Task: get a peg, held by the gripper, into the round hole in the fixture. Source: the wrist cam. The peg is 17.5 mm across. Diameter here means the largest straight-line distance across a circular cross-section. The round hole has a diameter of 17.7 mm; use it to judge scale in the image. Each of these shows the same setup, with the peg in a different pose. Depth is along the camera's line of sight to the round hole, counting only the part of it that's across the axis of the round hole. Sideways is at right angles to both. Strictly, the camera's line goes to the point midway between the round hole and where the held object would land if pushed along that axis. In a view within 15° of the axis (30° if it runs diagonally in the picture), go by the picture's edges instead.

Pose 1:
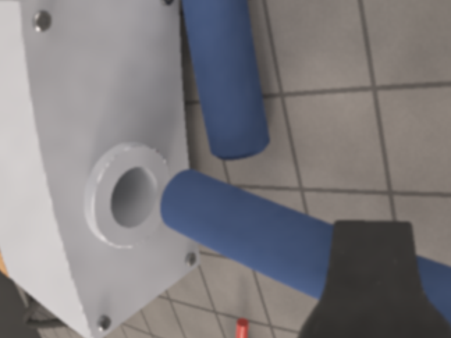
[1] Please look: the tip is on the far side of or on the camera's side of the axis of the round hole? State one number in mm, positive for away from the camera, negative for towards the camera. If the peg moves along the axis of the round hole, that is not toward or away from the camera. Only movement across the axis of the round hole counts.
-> 6
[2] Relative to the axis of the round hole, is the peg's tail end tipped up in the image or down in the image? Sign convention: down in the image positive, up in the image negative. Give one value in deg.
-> 3
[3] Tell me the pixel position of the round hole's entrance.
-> (134, 197)
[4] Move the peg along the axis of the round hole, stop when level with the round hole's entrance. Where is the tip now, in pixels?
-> (154, 187)
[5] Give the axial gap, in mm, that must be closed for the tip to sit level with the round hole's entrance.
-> 10 mm

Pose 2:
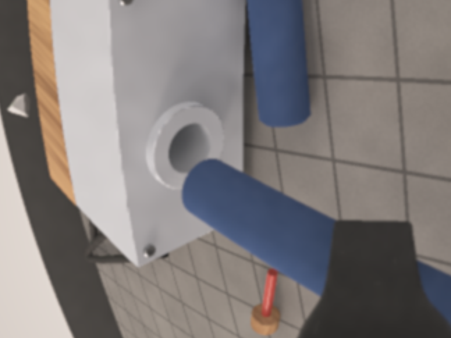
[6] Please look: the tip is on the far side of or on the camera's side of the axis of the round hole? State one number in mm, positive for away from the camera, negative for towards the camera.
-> -9
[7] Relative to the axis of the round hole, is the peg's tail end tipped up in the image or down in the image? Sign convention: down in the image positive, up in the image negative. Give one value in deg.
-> -1
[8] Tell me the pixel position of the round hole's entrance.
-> (190, 148)
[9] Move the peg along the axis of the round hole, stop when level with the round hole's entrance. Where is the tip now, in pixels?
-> (160, 157)
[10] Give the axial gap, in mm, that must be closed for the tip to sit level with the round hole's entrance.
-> 23 mm

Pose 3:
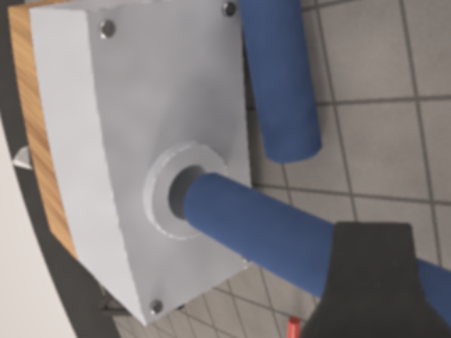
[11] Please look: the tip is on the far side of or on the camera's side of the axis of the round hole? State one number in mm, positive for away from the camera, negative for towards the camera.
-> 0
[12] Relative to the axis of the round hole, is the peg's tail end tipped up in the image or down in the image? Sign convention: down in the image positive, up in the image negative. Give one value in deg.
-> 0
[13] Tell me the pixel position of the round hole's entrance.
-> (192, 193)
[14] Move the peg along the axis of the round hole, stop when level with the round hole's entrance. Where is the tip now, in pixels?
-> (192, 193)
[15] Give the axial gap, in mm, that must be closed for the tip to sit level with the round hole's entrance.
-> 6 mm

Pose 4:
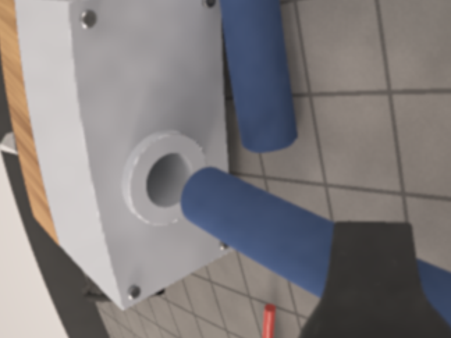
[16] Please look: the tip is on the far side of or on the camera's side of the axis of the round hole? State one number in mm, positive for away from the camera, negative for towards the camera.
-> 1
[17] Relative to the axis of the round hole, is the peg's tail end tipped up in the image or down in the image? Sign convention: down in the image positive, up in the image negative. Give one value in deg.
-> 0
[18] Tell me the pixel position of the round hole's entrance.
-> (170, 180)
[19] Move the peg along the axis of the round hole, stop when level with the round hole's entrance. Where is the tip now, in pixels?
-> (174, 178)
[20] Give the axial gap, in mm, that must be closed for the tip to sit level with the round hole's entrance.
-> 14 mm

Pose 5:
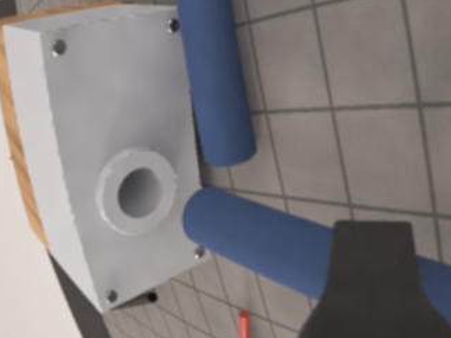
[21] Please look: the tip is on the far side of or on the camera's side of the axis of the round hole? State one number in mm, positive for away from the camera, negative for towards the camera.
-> 3
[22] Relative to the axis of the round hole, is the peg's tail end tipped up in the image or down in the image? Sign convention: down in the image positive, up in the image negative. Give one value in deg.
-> -4
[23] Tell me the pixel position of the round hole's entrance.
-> (140, 193)
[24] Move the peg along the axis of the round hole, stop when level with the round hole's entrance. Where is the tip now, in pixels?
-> (153, 184)
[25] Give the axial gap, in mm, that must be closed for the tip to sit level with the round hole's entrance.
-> 30 mm

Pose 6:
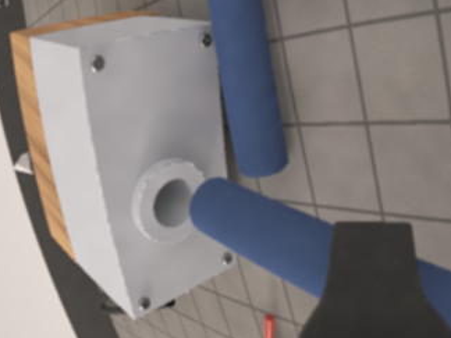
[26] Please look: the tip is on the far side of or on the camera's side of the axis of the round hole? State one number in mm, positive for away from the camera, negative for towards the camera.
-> -8
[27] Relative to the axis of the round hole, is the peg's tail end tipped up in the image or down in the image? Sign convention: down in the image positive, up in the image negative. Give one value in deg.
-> 0
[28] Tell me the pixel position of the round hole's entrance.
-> (174, 203)
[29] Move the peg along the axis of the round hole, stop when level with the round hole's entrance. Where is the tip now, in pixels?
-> (166, 179)
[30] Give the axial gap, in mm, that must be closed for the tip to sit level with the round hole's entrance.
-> 25 mm

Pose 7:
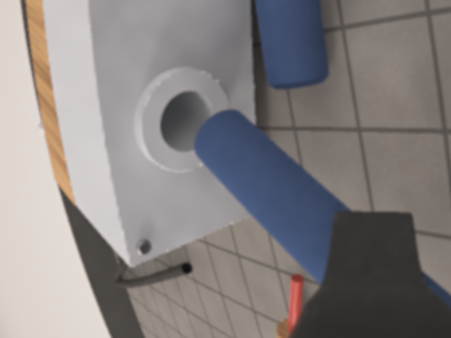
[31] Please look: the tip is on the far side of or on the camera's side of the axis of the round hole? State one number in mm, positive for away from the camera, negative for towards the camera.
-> 7
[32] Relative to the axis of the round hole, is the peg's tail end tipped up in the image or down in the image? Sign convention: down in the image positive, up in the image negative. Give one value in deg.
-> 15
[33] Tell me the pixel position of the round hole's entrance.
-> (187, 121)
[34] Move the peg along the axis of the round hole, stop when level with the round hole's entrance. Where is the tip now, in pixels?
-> (205, 127)
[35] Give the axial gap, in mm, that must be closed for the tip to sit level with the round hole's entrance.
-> 7 mm

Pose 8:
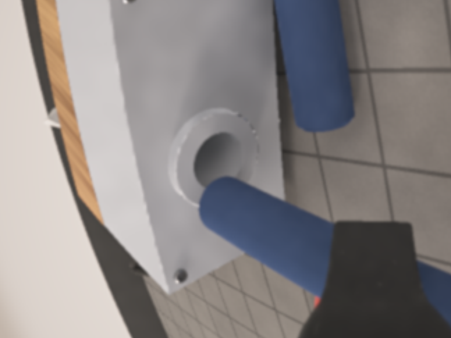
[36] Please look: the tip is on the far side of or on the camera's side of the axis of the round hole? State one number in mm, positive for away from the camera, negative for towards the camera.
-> 8
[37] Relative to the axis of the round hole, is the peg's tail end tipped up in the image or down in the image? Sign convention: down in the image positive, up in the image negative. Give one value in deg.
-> -3
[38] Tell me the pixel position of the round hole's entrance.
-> (219, 161)
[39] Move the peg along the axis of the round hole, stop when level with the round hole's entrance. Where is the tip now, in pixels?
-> (218, 201)
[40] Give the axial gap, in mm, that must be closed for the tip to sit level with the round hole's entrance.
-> 1 mm
